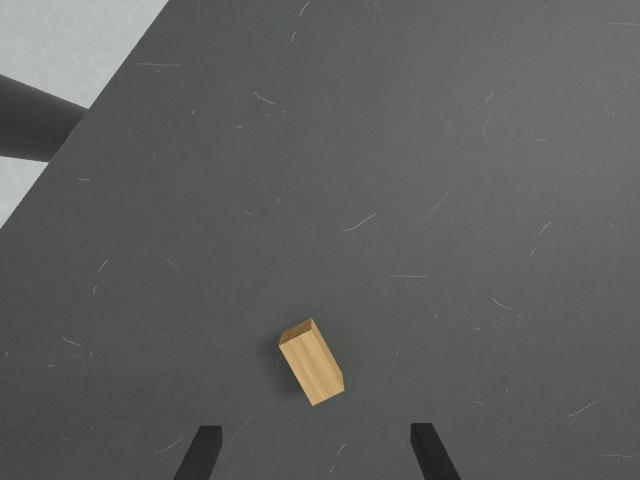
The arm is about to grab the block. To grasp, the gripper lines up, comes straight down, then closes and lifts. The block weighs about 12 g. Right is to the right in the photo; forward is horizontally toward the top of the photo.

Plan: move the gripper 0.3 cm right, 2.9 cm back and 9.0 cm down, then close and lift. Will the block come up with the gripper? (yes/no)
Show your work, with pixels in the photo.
Open fingertips: (267, 376) and (372, 375)
Their height above the table: 1.6 cm
Way in: clear.
The fingers overlap it by 0.4 cm from their tips.
Width at the pads: 2.8 cm
Once gripped, the pads press on it about 15° from head-on.
Weight: about 12 g
Center of mass: (312, 360), 0.8 cm horizontally from the middle of where it's gripped
The pads can hold that.
Answer: yes

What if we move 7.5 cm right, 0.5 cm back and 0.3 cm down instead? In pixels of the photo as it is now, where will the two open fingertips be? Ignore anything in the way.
(429, 441) and (609, 439)

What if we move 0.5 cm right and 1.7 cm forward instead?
(235, 390) and (425, 388)

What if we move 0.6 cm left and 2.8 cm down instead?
(227, 390) and (379, 388)

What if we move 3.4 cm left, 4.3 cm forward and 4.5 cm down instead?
(173, 283) and (314, 282)
